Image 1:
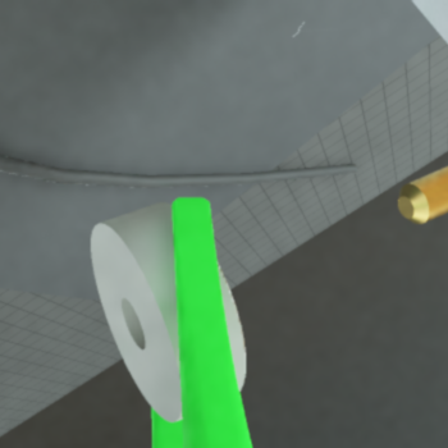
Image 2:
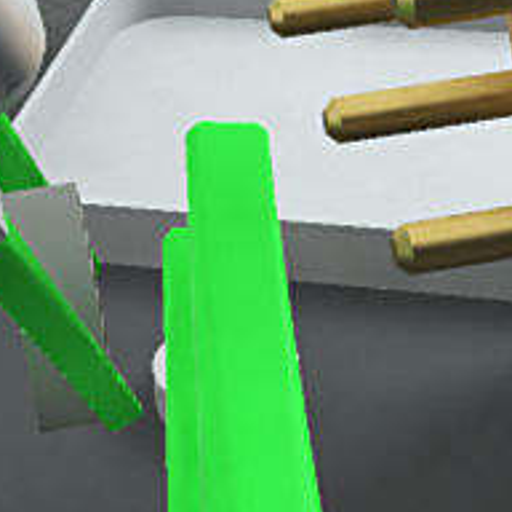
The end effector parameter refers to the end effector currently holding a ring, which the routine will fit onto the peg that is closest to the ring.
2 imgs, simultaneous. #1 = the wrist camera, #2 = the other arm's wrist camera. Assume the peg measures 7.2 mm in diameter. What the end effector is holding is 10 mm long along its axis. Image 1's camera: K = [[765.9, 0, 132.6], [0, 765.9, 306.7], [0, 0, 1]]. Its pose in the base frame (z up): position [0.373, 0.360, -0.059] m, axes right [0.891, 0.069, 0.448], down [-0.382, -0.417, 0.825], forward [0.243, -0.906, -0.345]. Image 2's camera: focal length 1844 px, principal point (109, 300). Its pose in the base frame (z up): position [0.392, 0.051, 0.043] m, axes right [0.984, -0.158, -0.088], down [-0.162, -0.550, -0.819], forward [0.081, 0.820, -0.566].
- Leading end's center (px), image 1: (193, 300)
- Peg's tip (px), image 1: (406, 207)
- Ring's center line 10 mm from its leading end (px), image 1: (135, 323)
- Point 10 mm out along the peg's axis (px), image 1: (357, 228)
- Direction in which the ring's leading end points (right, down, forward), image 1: [0.90, -0.35, 0.25]
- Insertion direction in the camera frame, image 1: [0.89, -0.38, 0.24]
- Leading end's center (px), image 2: (95, 300)
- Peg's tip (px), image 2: (394, 251)
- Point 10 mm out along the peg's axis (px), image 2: (322, 263)
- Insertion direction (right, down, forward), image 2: [0.98, -0.16, 0.08]
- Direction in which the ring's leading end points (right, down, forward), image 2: [0.98, -0.18, 0.04]
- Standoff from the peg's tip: 41.1 mm
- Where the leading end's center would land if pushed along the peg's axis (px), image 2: (394, 251)
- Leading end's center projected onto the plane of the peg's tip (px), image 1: (406, 207)

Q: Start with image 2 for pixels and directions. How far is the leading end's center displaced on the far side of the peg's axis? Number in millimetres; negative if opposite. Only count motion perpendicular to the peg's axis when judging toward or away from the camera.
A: 0.0

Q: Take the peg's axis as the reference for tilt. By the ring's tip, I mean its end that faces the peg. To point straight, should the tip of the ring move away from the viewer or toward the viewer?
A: away

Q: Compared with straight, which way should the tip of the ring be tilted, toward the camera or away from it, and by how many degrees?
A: Away from the camera, 2.2°

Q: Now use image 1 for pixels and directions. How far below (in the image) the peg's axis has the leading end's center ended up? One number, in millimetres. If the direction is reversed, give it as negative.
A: 0.0
